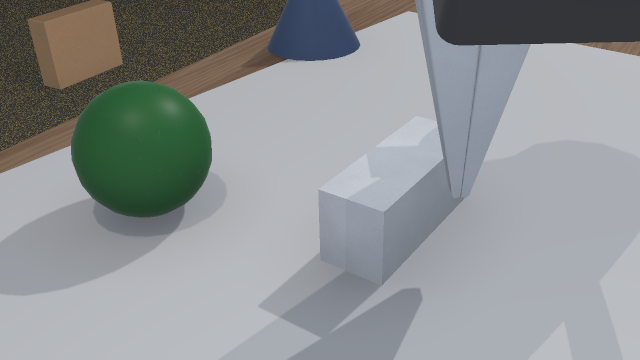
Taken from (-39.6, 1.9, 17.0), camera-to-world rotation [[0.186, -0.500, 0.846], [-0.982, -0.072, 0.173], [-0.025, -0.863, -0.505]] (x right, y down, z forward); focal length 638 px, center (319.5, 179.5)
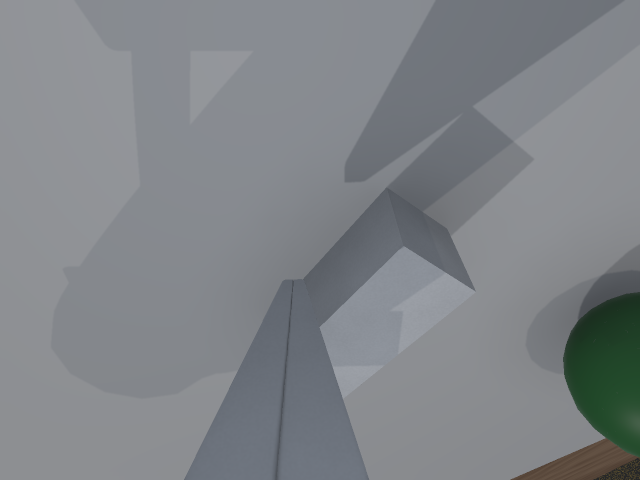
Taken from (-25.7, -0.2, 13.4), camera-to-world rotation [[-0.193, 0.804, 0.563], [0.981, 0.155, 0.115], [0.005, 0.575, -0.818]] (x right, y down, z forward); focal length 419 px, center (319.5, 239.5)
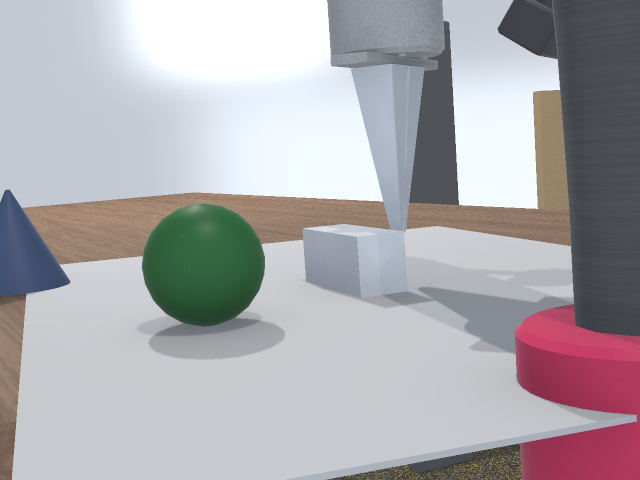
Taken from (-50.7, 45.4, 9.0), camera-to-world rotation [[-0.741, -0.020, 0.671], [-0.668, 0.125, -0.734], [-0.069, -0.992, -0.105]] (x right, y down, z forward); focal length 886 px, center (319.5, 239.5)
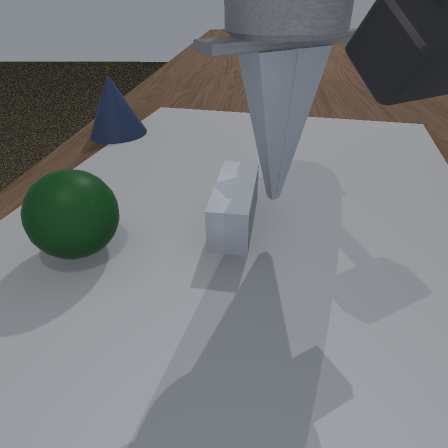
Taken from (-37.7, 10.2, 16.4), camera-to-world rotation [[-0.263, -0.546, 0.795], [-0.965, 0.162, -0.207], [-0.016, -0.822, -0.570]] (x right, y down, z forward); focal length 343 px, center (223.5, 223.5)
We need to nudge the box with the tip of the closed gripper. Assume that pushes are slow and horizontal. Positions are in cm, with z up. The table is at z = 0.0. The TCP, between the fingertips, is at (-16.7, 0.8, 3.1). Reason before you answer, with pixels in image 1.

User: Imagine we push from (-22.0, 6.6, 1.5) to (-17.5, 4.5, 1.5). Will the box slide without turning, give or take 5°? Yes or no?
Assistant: Center of mass: (400, 192)
Path: (293, 294) to (366, 228)
The line of the push goes through the center of mass.
That leaves almost no lever to turn it.
Answer: Yes
